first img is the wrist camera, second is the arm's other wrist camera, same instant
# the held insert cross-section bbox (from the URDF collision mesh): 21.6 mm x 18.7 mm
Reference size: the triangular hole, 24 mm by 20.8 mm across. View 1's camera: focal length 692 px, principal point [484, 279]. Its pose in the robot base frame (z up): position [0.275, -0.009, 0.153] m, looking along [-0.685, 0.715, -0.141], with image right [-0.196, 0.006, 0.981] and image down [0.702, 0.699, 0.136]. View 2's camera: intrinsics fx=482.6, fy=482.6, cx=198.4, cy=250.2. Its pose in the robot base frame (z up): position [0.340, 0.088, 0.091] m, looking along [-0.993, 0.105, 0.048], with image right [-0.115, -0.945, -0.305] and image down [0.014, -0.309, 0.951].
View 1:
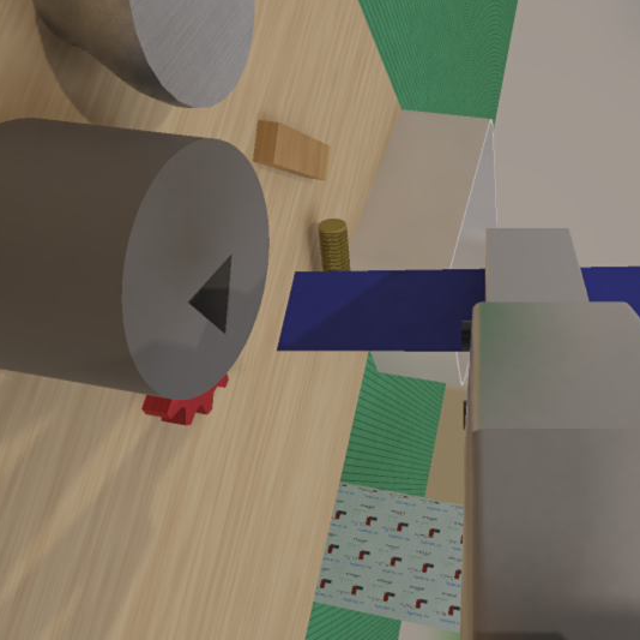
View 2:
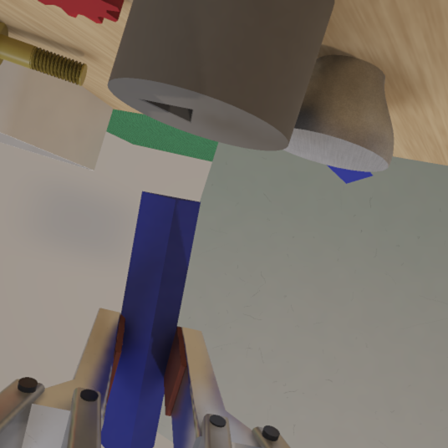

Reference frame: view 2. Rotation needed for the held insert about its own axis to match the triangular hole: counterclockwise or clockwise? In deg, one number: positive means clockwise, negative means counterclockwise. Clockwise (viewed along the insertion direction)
25
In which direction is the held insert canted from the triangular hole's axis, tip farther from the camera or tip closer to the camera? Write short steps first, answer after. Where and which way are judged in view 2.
Tip at [172, 197]
50 mm back along its center line: [148, 333]
If it were straight, that would be at [130, 332]
The difference has a component of 2.7 px farther from the camera
At about 0.7 px/mm, that's 2.7 / 0.7 = 3.9 mm
Its rear end leans asin(3.9 / 50) = 4° that way, so its tip points closer to the camera
Final answer: closer
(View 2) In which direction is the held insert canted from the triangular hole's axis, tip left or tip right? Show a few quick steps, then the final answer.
Tip at [172, 197]
50 mm back along its center line: [148, 333]
If it were straight, that would be at [130, 332]
The difference has a component of 17.8 px right
At about 2.79 px/mm, that's 17.8 / 2.79 = 6.4 mm
Its rear end leans asin(6.4 / 50) = 7° that way, so its tip points left
Final answer: left
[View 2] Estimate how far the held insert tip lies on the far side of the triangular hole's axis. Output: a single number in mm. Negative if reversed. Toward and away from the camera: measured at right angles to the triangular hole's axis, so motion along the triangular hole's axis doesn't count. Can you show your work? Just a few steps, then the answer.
View 2: tip at [172, 197], triangular hole at [173, 110]
View 1: tip at [295, 322], triangular hole at [217, 296]
Let g be the gap along the axis, d the offset away from view 2's camera, and s the offset to the right in view 2
s ≈ 9.1 mm
In view 2 it looks 27.7 mm out along the axis: 0.98 g + 0.2 d = 27.7
In view 1 it looks 3.3 mm across the axis (down is positive): -0.62 d - 0.78 s = 3.3
Solving: g = 31.7 mm, d = -16.8 mm
Final answer: -16.8
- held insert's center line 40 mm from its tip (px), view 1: [453, 321]
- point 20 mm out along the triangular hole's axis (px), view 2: [157, 161]
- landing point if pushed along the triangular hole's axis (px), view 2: [200, 109]
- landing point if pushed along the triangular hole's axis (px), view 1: [177, 303]
